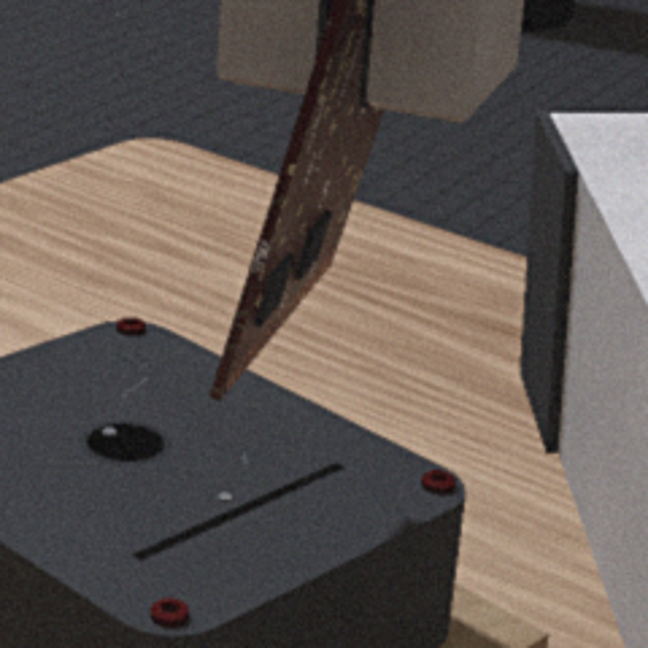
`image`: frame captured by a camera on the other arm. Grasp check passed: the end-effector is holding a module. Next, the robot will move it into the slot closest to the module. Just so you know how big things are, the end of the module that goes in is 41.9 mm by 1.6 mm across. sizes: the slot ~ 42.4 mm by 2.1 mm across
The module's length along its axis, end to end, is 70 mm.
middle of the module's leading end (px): x=273, y=327
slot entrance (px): x=243, y=509
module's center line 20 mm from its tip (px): x=313, y=206
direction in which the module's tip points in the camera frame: [-0.25, 0.82, 0.51]
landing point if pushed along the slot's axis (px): x=257, y=531
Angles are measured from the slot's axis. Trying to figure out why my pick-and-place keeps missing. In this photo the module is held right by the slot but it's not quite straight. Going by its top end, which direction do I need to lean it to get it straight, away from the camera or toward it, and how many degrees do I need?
Away from the camera, 9°
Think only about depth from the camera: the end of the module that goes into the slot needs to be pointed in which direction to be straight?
Toward the camera
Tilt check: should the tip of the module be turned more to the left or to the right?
right
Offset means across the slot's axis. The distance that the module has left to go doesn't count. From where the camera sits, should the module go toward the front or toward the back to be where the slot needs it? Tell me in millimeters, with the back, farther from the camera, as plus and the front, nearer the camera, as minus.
+5.8 mm
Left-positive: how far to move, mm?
2.3 mm
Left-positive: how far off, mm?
-2.3 mm
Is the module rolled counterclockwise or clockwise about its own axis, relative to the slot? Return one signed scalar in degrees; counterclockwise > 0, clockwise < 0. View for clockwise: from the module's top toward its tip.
23
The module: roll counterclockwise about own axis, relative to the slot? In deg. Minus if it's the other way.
23
